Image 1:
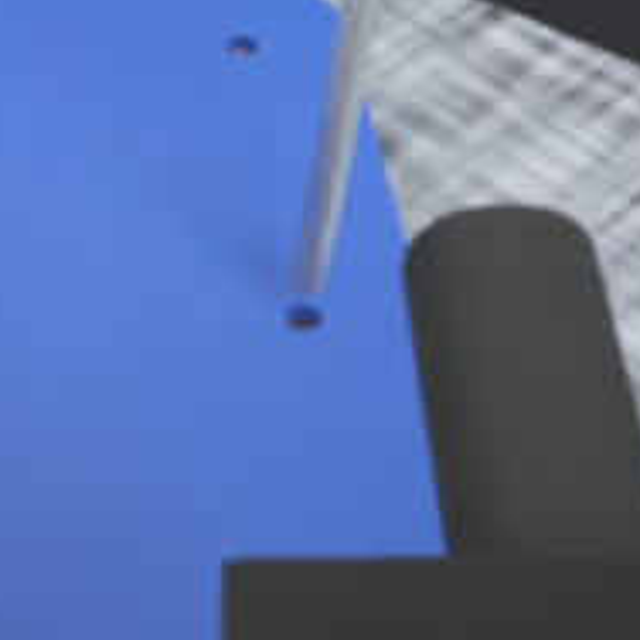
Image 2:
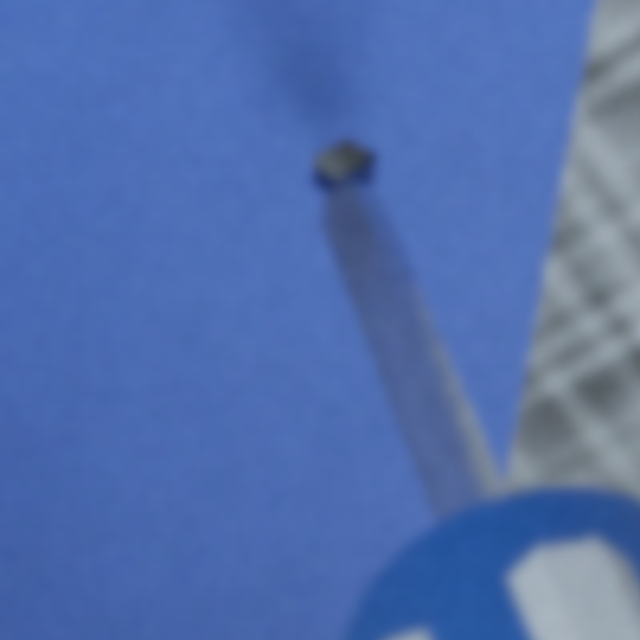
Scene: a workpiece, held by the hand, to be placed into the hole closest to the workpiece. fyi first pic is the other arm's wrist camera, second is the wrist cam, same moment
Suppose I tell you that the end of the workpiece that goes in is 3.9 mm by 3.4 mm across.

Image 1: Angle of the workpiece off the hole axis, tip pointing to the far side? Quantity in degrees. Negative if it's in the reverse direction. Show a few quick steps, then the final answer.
If it were straight, the workpiece would be seen about 43° from end-on
It's seen about 53° from end-on
Its tail end leans 53 - 43 = 10° to the far side, so its tip points to the near side
Answer: -10
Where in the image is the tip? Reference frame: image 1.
(306, 287)
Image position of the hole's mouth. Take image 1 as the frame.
(303, 317)
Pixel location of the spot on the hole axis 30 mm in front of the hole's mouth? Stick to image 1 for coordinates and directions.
(330, 118)
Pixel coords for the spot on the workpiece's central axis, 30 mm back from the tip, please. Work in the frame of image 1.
(351, 56)
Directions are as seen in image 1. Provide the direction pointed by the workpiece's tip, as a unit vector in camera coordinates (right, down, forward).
[-0.09, 0.84, 0.54]
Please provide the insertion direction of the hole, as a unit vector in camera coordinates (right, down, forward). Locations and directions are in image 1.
[-0.02, 0.75, 0.66]
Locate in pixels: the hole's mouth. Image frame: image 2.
(344, 169)
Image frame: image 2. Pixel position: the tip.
(349, 207)
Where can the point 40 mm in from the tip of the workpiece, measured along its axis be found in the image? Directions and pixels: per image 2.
(479, 525)
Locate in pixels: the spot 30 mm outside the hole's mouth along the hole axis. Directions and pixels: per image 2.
(381, 453)
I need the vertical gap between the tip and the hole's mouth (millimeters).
4.7 mm
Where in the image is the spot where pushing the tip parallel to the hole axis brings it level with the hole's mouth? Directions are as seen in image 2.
(343, 167)
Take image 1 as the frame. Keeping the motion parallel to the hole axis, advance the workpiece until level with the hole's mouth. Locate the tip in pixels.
(302, 316)
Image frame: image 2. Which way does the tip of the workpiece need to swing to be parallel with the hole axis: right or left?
Right
